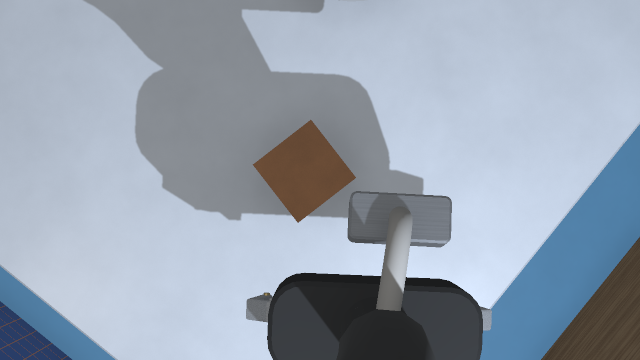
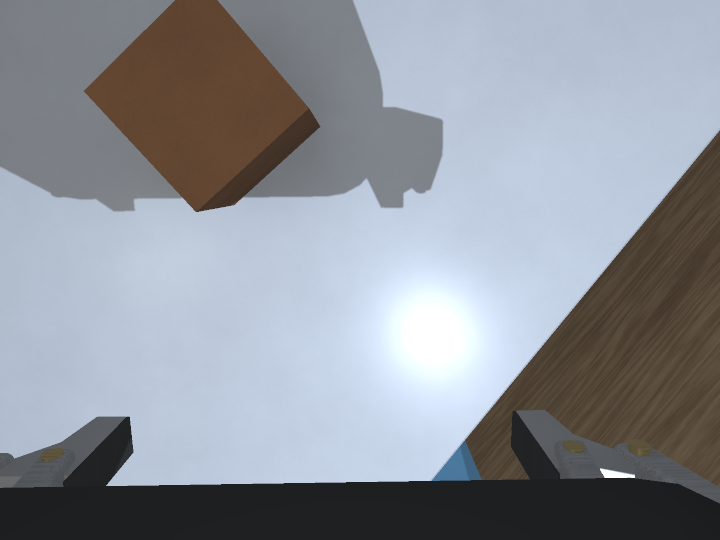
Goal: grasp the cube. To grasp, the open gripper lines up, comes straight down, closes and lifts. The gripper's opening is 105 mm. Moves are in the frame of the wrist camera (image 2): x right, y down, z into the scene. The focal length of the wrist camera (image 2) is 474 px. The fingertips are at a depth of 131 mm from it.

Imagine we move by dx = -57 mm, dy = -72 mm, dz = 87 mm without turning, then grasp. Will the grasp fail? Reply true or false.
true
